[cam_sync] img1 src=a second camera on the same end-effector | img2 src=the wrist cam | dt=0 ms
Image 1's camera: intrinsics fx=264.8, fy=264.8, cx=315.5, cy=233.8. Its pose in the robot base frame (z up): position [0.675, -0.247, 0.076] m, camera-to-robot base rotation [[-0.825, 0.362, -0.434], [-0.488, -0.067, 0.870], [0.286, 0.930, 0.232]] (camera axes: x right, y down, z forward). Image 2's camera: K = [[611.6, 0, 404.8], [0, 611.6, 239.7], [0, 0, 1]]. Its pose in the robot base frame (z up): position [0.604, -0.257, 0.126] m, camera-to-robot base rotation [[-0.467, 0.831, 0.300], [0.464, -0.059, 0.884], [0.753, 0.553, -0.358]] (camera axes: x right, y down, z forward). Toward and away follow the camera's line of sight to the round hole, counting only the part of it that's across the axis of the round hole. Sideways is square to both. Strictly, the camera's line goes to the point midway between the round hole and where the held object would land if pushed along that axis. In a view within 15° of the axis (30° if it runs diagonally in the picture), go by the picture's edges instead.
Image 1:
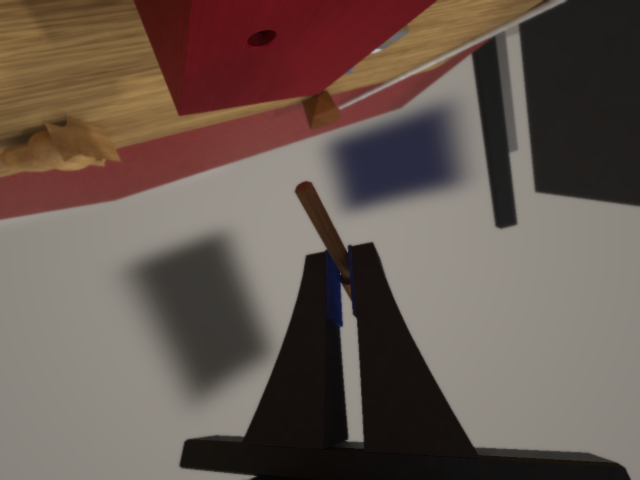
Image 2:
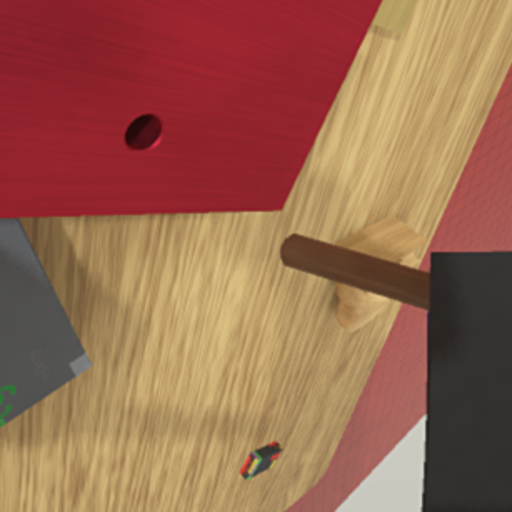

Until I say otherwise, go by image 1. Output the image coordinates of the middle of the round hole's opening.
[262, 40]
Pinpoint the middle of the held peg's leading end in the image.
[301, 184]
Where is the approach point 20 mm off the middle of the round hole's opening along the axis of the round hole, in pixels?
[288, 126]
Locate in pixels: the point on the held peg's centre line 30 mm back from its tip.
[343, 262]
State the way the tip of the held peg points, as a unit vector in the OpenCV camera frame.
[-0.43, -0.75, -0.50]
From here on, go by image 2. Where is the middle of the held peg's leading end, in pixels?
[286, 248]
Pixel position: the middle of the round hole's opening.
[145, 133]
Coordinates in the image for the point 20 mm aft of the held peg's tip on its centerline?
[405, 284]
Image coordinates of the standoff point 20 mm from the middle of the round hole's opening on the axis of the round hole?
[219, 194]
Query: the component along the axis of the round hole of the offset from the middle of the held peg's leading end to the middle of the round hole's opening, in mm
35 mm
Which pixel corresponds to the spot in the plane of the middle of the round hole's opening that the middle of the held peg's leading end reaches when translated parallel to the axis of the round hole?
[149, 137]
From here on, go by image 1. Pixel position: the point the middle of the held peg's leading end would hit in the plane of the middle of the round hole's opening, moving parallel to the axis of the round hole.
[258, 43]
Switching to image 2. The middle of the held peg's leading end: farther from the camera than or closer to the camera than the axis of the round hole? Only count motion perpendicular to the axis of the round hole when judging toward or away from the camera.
farther
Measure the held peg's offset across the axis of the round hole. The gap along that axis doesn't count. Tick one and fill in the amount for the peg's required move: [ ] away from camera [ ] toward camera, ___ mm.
Toward camera, 1 mm
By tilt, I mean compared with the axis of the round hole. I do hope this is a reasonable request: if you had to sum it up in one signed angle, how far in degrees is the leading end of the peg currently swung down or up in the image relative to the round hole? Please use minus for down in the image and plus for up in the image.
-20°
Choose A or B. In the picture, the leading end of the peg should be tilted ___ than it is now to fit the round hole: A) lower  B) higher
B
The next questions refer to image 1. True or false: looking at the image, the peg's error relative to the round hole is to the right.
False
